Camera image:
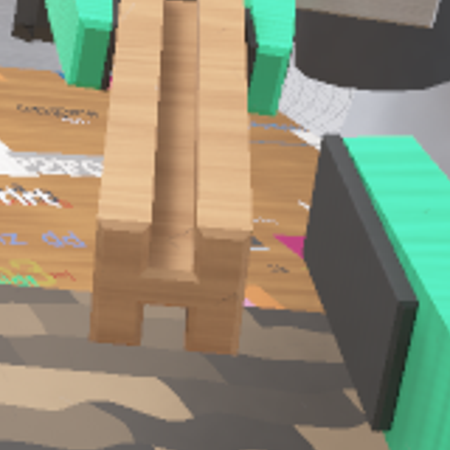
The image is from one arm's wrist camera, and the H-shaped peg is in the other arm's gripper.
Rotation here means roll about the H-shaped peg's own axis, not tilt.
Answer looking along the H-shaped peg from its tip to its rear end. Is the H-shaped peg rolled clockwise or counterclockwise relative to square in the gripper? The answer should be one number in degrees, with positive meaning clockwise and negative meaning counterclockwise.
-6
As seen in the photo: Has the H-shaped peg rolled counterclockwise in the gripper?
Yes
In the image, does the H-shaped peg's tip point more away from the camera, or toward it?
Toward
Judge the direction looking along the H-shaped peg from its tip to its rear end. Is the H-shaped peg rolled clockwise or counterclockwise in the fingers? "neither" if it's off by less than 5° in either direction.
Counterclockwise
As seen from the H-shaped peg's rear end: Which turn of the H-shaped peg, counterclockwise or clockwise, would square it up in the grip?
Counterclockwise
